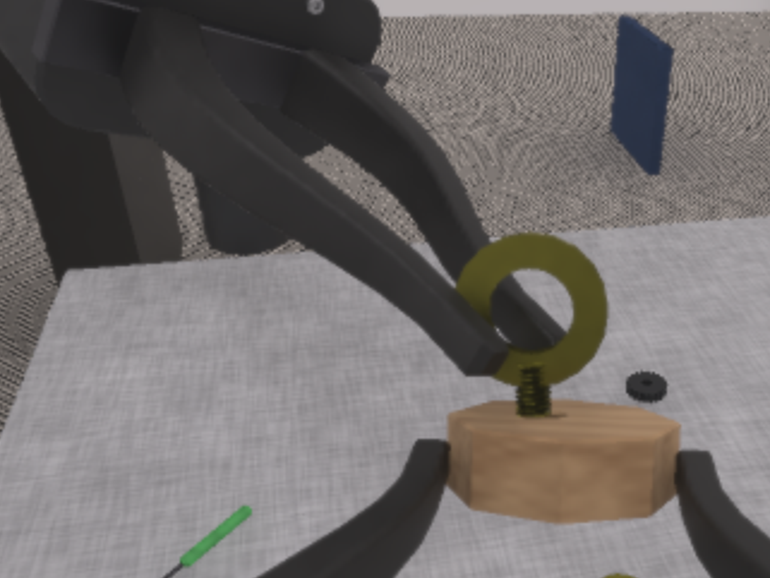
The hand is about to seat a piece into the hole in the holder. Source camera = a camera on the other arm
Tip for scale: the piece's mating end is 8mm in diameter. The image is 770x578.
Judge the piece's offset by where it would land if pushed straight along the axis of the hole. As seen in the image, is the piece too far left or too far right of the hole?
Too far left
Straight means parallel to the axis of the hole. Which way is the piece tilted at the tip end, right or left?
Right
